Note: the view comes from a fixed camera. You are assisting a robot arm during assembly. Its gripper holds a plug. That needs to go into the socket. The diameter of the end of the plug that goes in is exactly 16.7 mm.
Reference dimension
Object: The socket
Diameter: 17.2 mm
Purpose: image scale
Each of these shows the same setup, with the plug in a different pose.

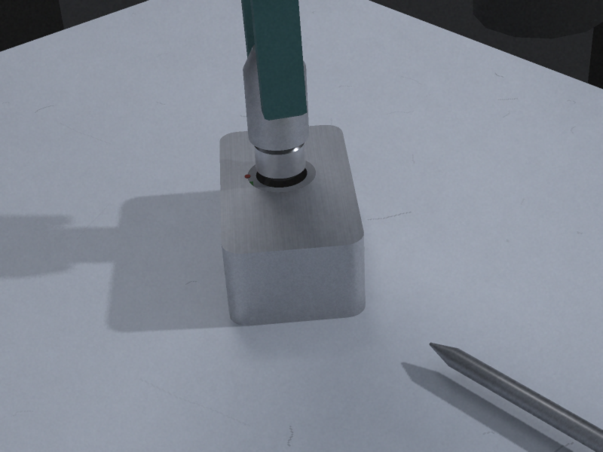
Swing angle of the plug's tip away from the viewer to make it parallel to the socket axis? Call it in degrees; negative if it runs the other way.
0
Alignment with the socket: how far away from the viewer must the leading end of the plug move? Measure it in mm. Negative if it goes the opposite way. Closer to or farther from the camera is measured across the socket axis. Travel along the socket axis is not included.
0
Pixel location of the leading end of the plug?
(281, 172)
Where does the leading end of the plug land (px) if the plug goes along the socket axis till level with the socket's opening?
(281, 173)

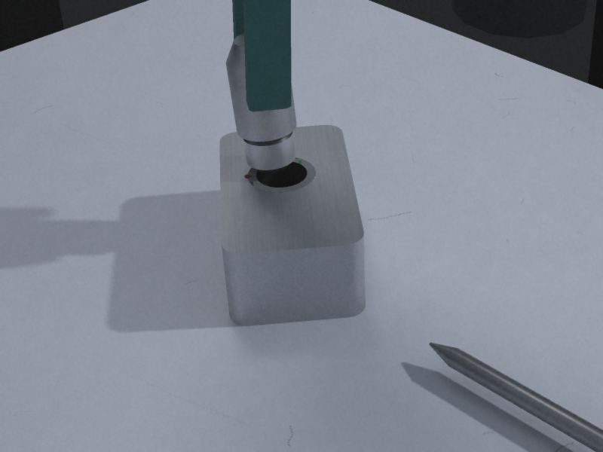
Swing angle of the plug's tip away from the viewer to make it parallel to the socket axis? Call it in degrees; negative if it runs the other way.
2
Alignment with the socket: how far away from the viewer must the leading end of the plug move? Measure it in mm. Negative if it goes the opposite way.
-4
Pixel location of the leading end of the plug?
(272, 164)
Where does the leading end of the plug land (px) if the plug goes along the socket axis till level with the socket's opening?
(272, 168)

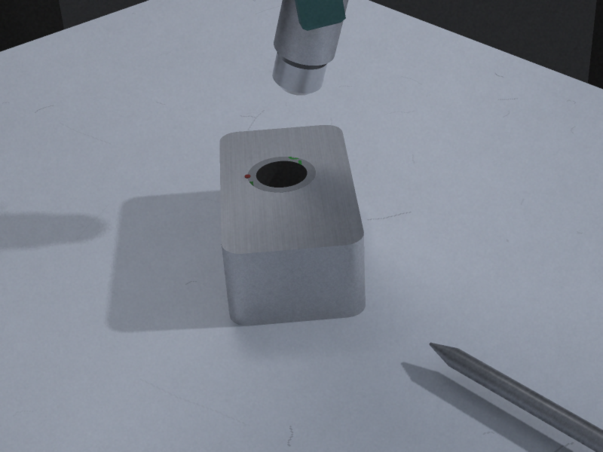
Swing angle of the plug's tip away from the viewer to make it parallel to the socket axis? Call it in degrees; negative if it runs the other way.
-6
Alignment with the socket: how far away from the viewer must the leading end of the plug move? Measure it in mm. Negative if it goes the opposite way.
-9
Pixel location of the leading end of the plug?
(295, 85)
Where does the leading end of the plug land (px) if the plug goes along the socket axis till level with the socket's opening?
(300, 159)

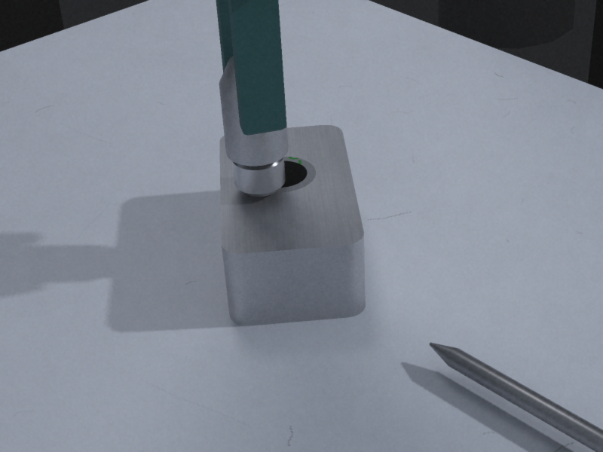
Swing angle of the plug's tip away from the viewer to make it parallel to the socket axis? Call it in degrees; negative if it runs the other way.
0
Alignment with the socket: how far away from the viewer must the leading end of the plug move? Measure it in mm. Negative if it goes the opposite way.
9
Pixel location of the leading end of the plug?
(260, 187)
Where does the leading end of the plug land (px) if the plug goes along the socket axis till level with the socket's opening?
(260, 190)

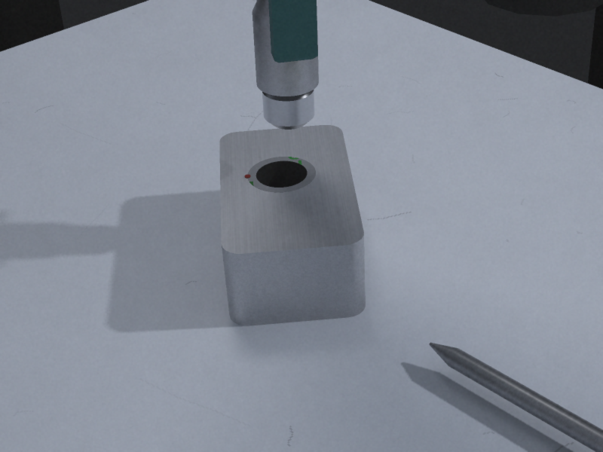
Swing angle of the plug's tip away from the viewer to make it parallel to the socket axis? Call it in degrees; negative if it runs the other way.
0
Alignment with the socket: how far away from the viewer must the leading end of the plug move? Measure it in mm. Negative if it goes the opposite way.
-3
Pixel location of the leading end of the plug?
(289, 120)
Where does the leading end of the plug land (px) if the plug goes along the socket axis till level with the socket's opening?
(292, 169)

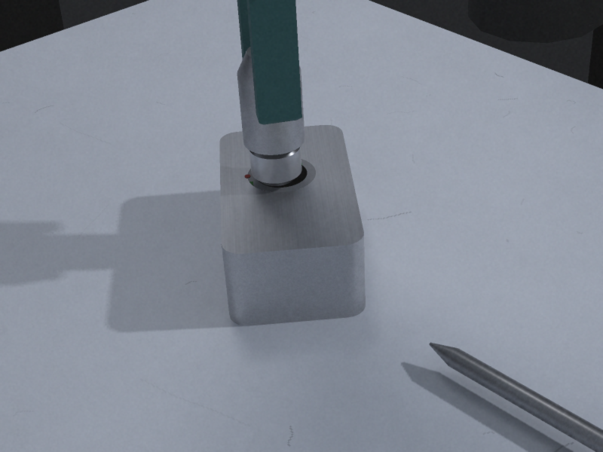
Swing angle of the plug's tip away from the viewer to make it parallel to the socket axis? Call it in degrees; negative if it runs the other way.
1
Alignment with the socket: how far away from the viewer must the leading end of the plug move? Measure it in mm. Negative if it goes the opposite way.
4
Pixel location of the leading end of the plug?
(277, 176)
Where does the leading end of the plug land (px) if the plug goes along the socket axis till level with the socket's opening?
(277, 180)

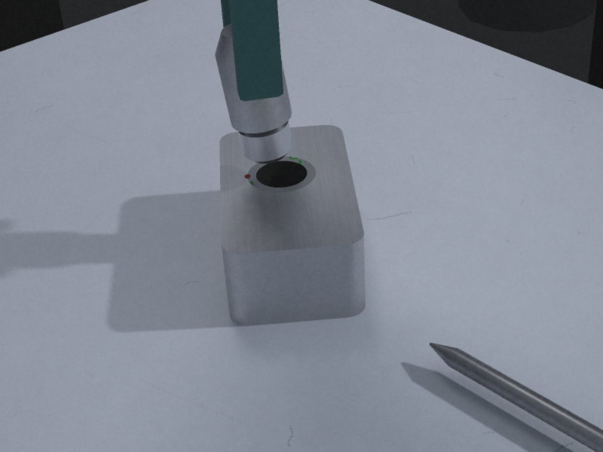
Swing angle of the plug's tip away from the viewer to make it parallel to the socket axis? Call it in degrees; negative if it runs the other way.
0
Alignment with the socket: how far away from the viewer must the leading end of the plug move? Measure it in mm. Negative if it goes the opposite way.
2
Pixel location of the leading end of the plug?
(269, 154)
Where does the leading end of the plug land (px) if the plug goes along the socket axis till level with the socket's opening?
(271, 177)

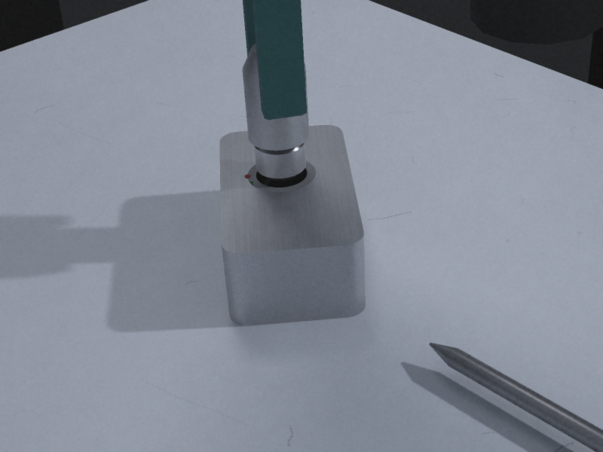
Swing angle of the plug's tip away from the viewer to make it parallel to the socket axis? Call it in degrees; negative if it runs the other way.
0
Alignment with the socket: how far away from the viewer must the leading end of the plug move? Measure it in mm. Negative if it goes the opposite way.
0
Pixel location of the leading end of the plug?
(281, 171)
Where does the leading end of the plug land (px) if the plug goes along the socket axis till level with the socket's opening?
(281, 174)
